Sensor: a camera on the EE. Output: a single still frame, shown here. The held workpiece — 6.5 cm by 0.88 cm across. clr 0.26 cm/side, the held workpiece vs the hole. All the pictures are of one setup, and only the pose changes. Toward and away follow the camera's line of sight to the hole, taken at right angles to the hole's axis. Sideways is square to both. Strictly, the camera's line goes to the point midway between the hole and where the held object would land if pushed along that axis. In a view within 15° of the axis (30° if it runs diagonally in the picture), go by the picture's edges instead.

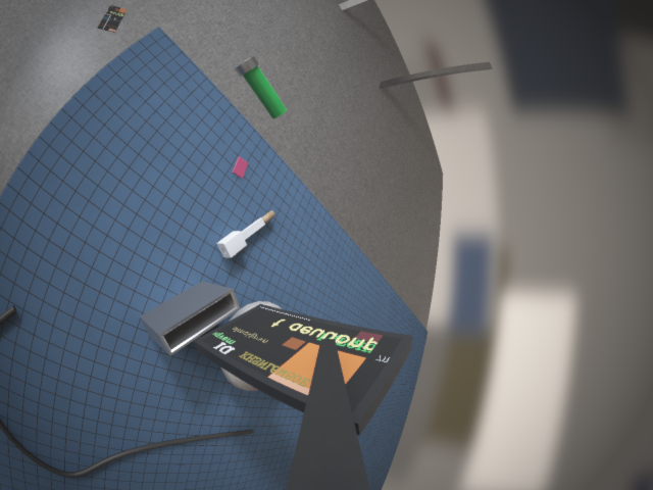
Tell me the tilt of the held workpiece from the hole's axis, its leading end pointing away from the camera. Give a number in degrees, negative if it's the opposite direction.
-1
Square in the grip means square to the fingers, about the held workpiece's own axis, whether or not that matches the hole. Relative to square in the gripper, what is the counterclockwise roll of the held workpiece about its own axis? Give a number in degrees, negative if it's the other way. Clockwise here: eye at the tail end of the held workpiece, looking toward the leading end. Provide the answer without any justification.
-6
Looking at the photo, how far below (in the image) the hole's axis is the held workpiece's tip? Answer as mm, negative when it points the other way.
-5.5
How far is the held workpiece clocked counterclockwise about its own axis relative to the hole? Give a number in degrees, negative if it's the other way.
-6
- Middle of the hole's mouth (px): (202, 320)
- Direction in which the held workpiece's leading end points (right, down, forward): [-0.83, -0.02, 0.56]
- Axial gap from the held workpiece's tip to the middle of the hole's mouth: 26.9 mm

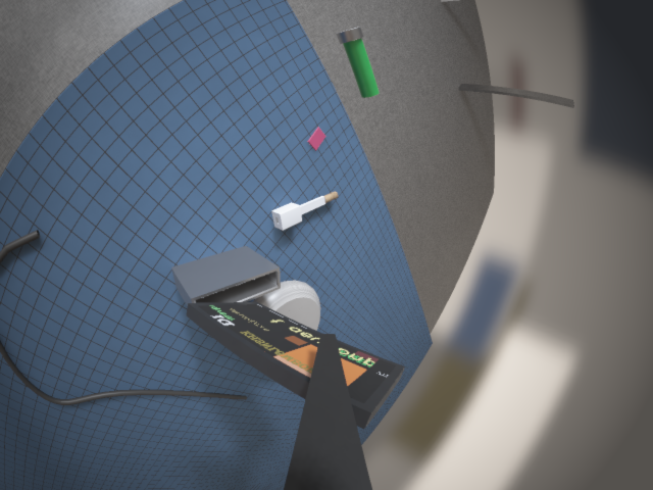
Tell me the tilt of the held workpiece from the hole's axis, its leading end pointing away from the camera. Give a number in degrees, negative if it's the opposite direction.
-5
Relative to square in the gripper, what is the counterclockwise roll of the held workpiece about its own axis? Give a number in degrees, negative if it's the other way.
-30
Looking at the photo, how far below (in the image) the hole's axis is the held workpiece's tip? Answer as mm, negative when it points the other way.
15.8
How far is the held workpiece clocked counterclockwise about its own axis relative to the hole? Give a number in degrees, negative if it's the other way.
-27
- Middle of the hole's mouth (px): (239, 293)
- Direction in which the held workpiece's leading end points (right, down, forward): [-0.85, -0.23, 0.48]
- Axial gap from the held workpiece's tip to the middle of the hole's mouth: 6.7 mm

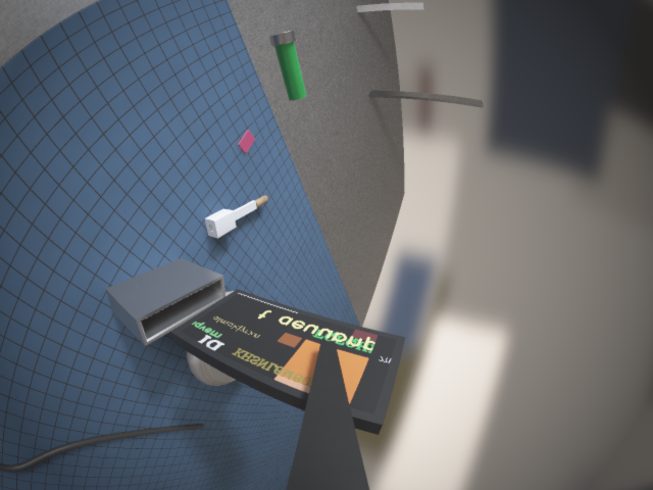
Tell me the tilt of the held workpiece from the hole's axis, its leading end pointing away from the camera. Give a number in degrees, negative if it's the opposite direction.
-2
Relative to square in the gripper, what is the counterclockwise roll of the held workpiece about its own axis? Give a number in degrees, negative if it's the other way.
-7
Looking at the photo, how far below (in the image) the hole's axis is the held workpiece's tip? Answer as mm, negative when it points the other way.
-4.3
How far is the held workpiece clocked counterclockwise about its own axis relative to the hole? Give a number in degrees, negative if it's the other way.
0
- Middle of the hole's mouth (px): (186, 308)
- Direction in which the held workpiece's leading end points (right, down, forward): [-0.93, -0.18, 0.33]
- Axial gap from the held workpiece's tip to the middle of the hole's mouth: 12.8 mm

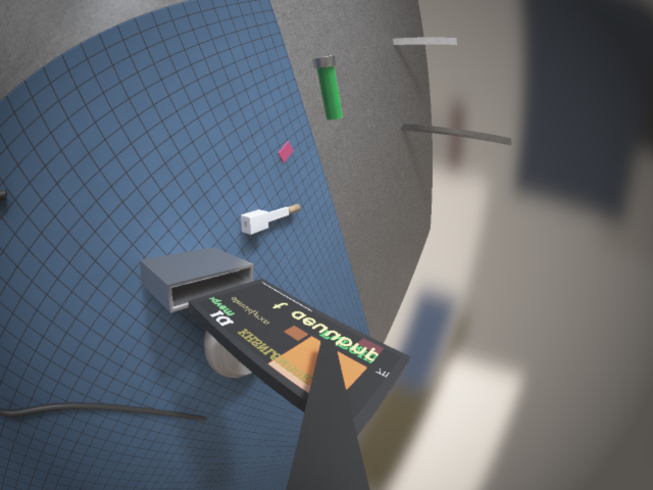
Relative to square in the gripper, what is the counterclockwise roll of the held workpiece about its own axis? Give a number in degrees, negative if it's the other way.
-13
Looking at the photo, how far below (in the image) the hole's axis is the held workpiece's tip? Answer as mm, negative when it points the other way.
0.0
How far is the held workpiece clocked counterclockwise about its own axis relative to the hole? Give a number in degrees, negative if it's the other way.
1
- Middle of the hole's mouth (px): (215, 286)
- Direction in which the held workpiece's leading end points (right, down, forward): [-0.81, -0.31, 0.50]
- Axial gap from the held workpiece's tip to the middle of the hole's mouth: 11.1 mm

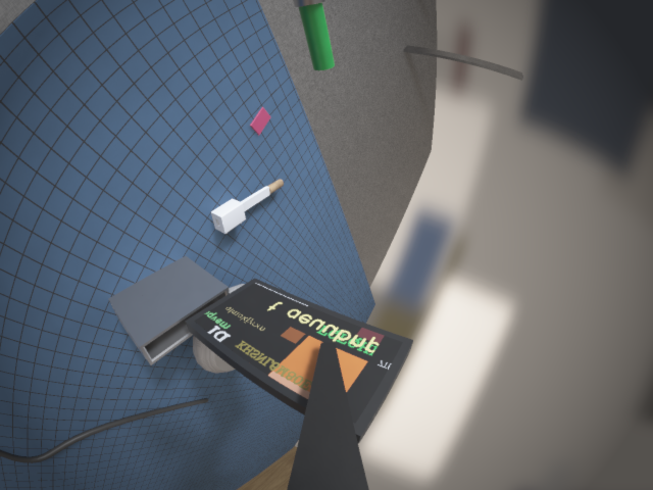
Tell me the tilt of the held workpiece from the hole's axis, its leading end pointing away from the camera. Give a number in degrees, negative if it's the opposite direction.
9
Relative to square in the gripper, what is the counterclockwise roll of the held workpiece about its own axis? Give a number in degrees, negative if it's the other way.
0
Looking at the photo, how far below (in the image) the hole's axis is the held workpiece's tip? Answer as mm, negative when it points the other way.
-27.7
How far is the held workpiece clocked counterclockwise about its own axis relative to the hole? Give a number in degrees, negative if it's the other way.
-2
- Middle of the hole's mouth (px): (189, 325)
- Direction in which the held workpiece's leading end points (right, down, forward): [-0.85, -0.23, 0.48]
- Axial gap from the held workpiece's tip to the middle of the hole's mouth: 2.9 mm

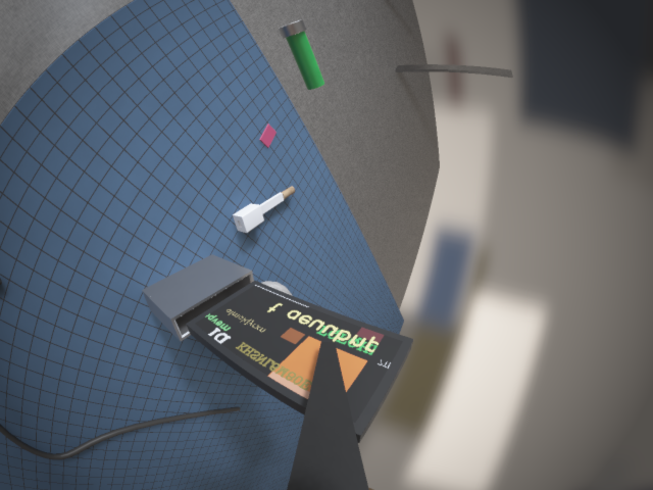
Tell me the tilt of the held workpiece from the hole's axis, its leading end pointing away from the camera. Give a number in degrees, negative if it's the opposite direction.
0
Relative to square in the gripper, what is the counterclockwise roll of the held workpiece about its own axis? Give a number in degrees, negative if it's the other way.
0
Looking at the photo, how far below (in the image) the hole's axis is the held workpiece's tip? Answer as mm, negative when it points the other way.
-1.6
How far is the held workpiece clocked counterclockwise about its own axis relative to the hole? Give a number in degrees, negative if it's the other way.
0
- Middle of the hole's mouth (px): (217, 304)
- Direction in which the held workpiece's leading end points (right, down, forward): [-0.85, -0.20, 0.49]
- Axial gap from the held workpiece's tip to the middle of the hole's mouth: 7.2 mm

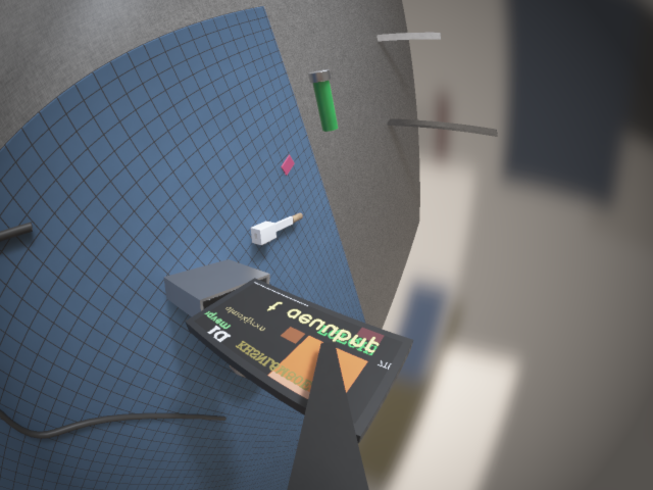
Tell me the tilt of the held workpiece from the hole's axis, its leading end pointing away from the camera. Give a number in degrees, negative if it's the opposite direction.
1
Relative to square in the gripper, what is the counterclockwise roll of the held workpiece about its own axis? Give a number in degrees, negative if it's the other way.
0
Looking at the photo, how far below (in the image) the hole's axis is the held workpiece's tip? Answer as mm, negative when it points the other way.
9.4
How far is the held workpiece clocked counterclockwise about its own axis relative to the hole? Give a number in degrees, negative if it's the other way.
13
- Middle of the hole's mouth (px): (239, 296)
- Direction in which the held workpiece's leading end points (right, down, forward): [-0.85, -0.23, 0.48]
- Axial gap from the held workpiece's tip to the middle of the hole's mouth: 10.7 mm

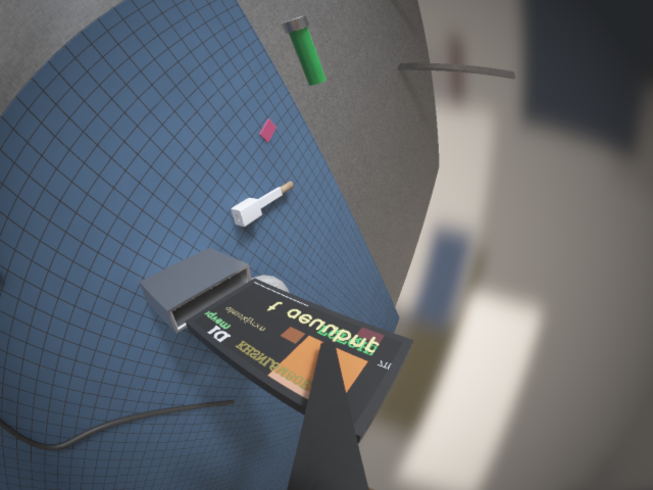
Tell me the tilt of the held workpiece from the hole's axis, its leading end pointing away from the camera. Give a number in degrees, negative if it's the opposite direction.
0
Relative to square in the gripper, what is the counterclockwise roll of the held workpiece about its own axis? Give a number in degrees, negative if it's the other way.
0
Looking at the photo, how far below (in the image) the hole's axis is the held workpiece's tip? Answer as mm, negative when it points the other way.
0.0
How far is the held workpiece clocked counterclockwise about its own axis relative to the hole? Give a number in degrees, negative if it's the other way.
0
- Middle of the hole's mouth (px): (214, 296)
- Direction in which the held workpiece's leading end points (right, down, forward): [-0.85, -0.23, 0.48]
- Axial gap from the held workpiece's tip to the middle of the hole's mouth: 11.6 mm
